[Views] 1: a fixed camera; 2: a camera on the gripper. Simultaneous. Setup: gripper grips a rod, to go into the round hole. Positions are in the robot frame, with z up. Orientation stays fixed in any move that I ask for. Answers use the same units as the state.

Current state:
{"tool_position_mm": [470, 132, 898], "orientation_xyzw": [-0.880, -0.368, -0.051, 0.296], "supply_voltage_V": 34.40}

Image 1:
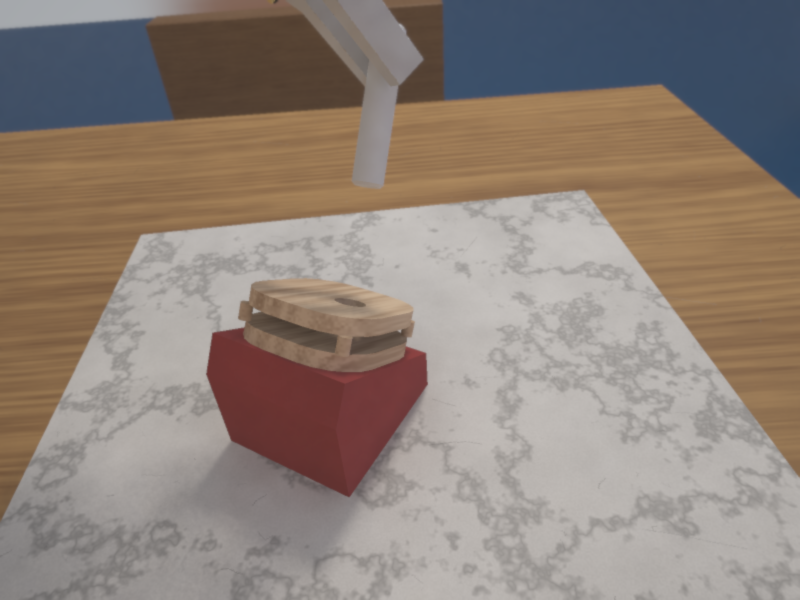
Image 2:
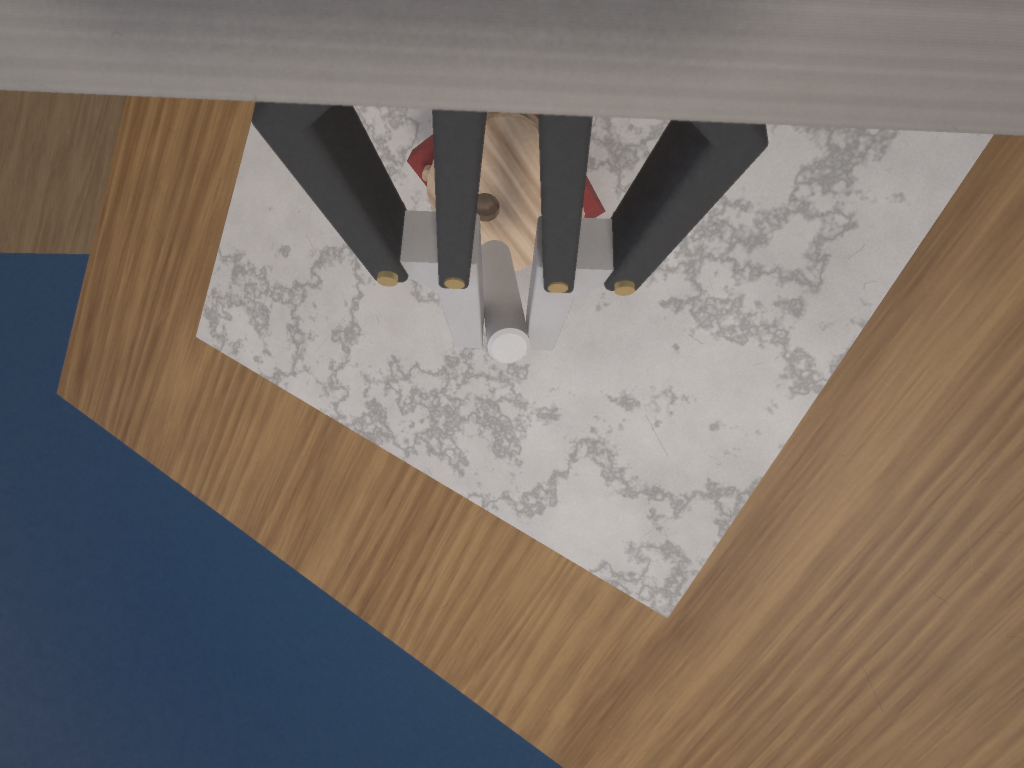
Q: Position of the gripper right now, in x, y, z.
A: [470, 132, 898]
